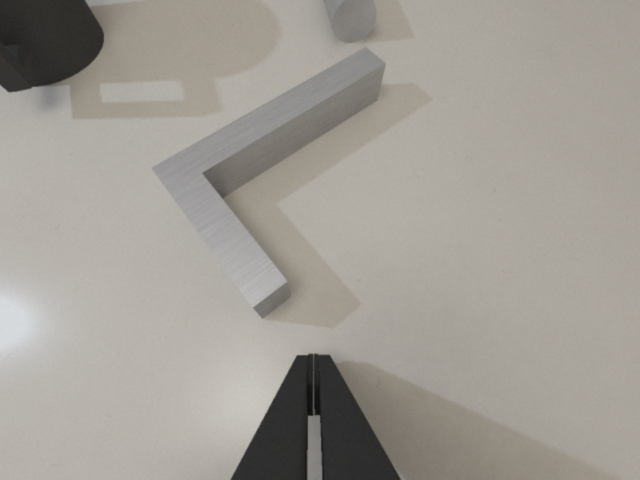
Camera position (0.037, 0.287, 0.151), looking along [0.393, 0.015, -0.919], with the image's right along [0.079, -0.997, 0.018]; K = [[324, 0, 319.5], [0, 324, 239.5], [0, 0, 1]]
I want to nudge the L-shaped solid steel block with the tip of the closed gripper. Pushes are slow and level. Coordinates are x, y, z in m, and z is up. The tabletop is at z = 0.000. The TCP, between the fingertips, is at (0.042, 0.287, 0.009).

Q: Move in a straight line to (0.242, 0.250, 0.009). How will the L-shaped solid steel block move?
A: It slides along with almost no turn.

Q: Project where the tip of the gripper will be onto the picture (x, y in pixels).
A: (397, 42)
